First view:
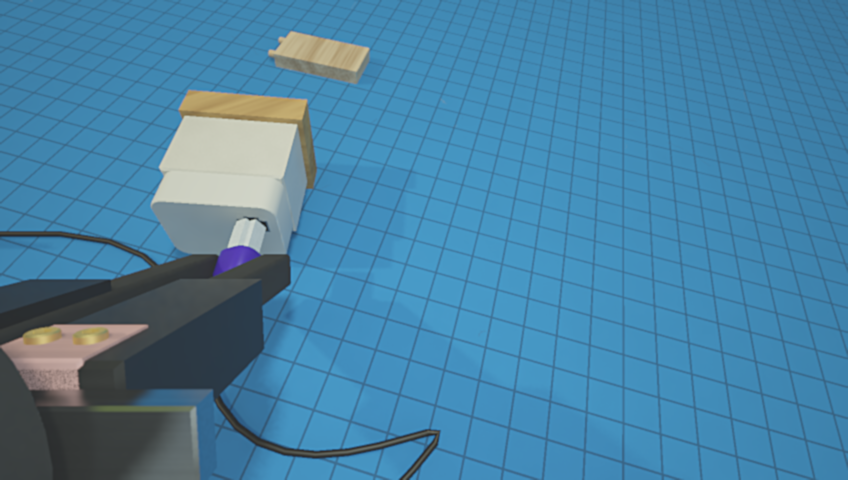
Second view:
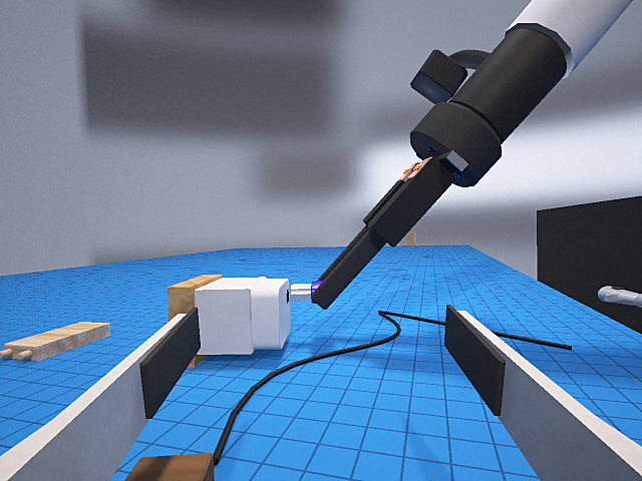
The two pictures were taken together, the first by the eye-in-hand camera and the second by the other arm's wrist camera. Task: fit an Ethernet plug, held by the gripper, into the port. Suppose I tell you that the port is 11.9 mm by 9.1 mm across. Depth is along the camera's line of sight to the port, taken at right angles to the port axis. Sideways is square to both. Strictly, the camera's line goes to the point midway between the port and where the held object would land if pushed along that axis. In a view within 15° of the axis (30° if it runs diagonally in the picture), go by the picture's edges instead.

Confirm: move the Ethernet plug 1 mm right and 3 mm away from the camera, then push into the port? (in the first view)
Not yet. Roll the Ethernet plug 29.1° clockwise, as seen from its tail end. Then make that move, and push it straight in.
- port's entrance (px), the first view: (253, 225)
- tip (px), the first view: (250, 226)
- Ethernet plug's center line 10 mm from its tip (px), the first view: (244, 245)
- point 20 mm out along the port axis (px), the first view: (242, 263)
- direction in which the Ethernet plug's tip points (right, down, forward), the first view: [0.01, -0.80, 0.59]
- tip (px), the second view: (291, 292)
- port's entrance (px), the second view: (287, 297)
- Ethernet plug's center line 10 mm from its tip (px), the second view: (305, 292)
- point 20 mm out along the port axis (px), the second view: (314, 296)
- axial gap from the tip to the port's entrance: 3 mm
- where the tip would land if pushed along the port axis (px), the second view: (287, 292)
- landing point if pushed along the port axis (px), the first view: (252, 220)
